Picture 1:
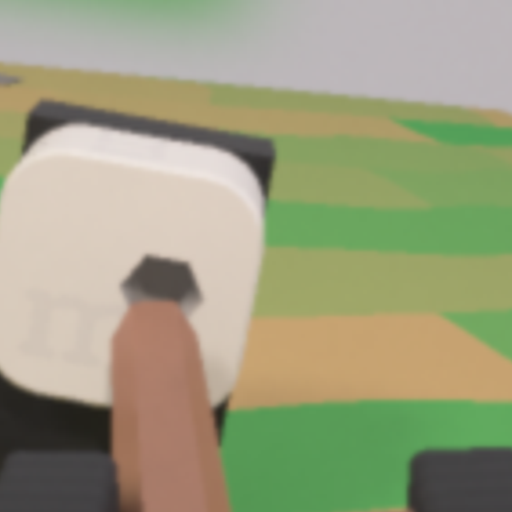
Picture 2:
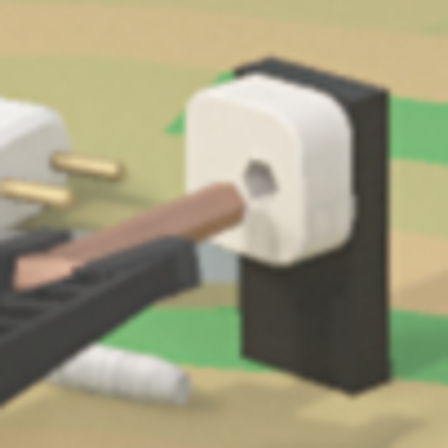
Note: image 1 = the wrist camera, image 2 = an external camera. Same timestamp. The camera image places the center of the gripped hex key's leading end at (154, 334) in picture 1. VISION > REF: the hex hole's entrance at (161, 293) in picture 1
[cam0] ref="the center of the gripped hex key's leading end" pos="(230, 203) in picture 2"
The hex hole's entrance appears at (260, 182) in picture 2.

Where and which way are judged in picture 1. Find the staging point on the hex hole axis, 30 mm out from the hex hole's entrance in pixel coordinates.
(136, 407)
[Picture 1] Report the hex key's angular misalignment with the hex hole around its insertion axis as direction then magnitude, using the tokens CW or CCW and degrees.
CCW 11
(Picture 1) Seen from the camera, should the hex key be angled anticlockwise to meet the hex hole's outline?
No
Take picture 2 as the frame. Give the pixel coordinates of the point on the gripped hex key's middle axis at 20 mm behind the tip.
(157, 234)
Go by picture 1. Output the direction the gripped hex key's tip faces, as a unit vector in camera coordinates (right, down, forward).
[-0.10, -0.20, 0.97]
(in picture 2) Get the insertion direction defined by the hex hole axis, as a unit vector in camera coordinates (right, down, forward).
[0.63, -0.28, 0.73]
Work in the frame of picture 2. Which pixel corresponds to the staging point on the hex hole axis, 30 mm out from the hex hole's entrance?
(135, 223)
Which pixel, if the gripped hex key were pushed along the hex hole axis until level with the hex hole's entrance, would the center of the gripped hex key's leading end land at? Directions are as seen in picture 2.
(260, 192)
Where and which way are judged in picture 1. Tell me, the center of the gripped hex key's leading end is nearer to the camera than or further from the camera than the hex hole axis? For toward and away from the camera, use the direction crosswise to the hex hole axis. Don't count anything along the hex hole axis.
Further
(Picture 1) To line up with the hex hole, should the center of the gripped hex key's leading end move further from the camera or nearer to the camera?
Nearer
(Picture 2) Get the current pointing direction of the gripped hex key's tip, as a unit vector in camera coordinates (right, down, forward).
[0.53, -0.31, 0.79]
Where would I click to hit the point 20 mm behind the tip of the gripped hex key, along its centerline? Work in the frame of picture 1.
(162, 419)
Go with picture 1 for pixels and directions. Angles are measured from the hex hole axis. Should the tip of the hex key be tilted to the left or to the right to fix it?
The tip should be tilted to the right.
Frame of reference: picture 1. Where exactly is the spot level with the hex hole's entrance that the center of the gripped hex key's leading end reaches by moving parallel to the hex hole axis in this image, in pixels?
(159, 309)
